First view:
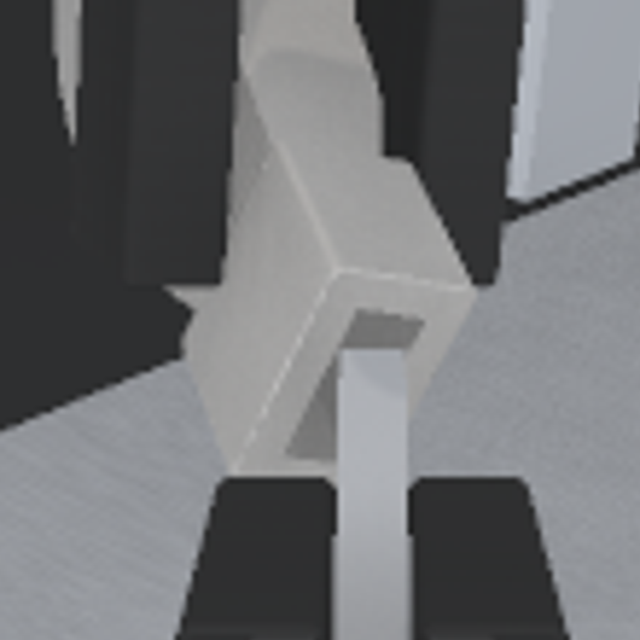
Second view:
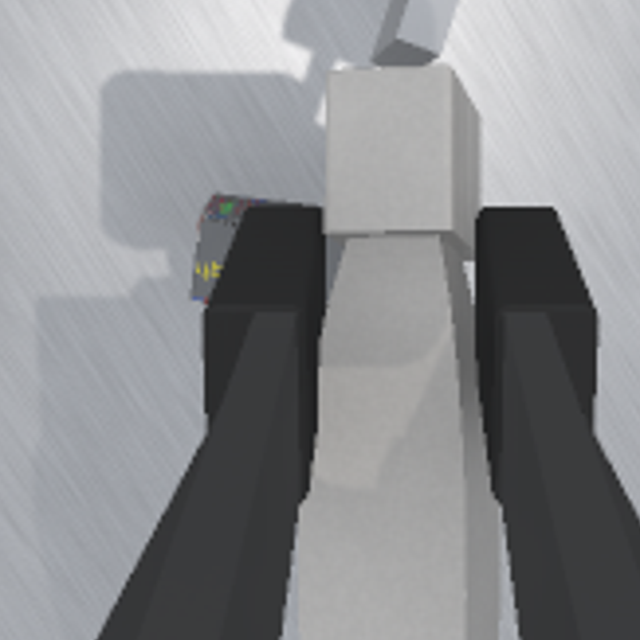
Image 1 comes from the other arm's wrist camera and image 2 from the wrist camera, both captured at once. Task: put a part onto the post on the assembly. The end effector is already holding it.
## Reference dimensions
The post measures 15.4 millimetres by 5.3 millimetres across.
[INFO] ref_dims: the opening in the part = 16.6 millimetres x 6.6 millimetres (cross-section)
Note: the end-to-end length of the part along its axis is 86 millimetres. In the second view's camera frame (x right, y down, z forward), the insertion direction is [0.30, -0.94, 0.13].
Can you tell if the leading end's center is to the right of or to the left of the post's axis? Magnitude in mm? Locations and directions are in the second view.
2 mm right

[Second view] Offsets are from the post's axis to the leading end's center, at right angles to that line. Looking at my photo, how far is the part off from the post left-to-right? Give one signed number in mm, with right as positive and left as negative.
+2 mm

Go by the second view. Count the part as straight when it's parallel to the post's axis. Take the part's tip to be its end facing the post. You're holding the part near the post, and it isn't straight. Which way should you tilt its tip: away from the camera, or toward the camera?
toward

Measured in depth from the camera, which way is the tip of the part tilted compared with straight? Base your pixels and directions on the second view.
Away from the camera

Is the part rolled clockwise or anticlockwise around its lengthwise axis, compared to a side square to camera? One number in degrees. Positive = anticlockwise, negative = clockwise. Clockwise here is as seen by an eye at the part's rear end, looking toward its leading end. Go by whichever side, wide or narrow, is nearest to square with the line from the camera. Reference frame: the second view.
+10.4

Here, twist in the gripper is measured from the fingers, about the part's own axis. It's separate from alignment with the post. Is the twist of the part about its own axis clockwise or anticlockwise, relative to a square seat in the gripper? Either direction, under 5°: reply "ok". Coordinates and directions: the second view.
anticlockwise

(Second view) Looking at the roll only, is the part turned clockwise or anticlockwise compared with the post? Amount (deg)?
23.8° anticlockwise

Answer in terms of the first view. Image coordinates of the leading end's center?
(352, 389)

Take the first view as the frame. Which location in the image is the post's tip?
(372, 421)

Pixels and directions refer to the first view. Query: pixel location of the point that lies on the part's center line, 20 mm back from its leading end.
(289, 244)

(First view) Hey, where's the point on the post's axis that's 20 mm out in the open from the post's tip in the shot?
(372, 282)

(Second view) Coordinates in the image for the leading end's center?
(407, 94)

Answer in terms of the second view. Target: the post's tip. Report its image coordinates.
(403, 59)

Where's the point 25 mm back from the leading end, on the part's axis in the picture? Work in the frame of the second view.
(407, 309)

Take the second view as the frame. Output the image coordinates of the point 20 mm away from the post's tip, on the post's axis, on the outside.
(349, 221)

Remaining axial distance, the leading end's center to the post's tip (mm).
4 mm

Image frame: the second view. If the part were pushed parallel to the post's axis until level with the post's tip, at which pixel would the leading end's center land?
(417, 63)

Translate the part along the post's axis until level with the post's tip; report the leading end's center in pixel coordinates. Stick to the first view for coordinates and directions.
(352, 417)
